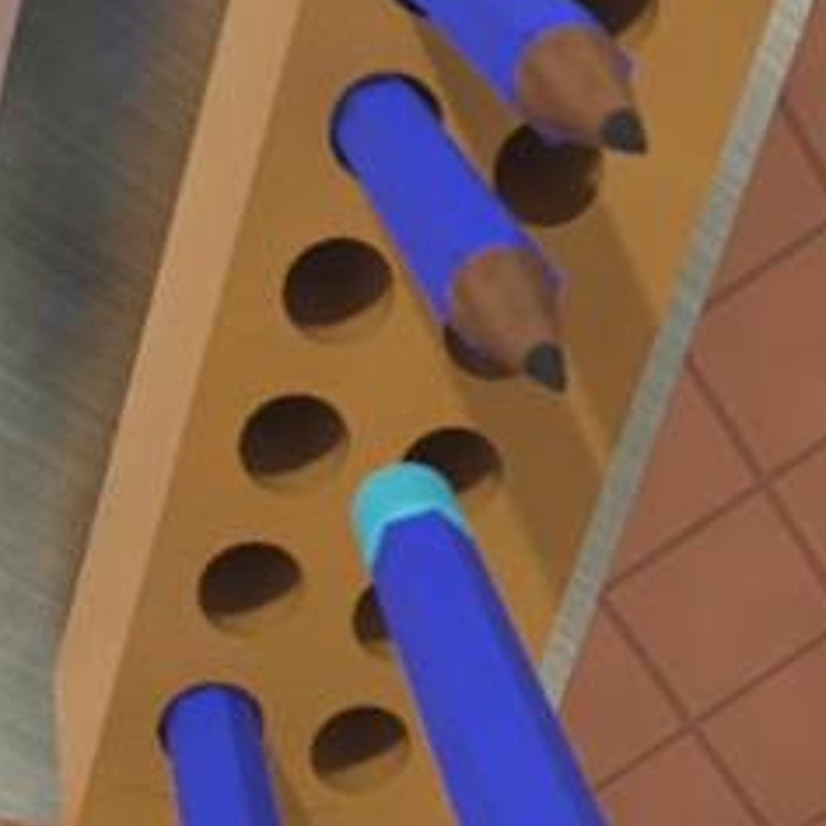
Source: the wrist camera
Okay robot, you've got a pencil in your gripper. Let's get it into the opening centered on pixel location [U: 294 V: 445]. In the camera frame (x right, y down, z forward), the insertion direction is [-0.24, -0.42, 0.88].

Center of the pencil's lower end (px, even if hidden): [402, 507]
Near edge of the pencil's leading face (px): [389, 472]
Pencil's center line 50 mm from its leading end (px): [522, 802]
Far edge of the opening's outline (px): [312, 492]
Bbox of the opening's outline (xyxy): [238, 393, 349, 496]
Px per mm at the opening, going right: 10.2
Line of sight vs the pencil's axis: 26 deg
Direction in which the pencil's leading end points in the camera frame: [-0.23, -0.40, 0.89]
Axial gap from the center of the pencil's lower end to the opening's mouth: 18.6 mm
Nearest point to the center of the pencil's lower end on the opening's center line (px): [321, 526]
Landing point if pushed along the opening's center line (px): [368, 428]

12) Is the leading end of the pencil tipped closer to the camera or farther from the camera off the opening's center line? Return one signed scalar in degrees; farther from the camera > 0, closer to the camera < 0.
1

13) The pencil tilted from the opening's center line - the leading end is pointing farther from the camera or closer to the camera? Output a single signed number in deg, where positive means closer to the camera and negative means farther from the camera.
-1
